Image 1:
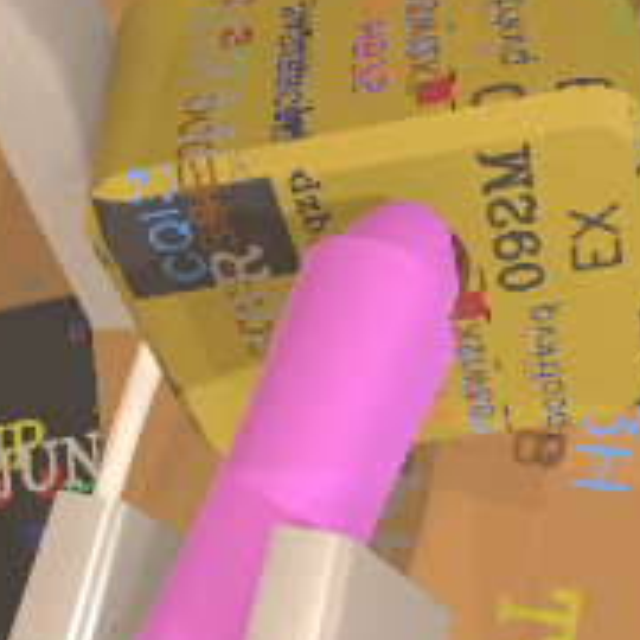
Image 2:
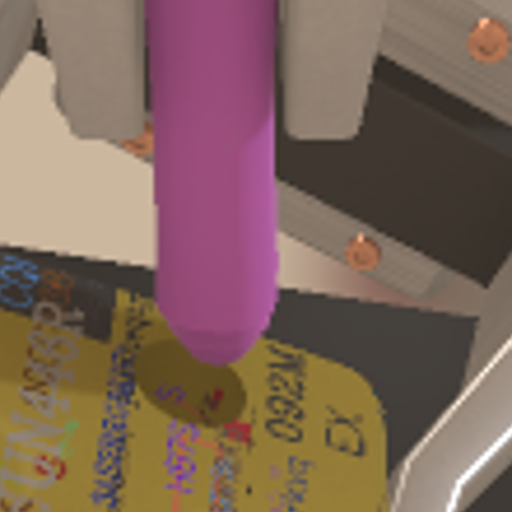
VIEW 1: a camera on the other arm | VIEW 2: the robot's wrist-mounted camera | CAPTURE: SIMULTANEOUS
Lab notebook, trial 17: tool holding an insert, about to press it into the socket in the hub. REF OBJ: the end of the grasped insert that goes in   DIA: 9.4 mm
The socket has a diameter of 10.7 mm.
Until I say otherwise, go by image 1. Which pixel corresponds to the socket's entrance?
[403, 272]
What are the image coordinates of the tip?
[413, 232]
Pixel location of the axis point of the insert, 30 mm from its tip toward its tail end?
[265, 578]
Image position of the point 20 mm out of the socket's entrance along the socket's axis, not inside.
[402, 472]
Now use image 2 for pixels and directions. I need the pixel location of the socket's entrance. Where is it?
[190, 383]
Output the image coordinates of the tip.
[218, 341]
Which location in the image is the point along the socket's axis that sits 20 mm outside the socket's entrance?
[273, 202]
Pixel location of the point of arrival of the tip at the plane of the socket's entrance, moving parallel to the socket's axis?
[212, 355]
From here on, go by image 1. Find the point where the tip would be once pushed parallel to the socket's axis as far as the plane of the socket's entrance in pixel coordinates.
[413, 217]
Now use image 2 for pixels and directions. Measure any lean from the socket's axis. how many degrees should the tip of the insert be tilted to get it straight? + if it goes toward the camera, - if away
+9°
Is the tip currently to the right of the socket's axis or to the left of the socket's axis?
right
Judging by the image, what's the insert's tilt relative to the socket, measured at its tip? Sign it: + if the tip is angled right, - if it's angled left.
19°
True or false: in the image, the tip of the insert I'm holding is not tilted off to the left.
True
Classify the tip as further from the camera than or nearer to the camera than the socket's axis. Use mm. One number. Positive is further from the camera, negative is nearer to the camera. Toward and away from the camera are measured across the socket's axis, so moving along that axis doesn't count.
5.0
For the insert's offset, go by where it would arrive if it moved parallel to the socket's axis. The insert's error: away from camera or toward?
Away from the camera.
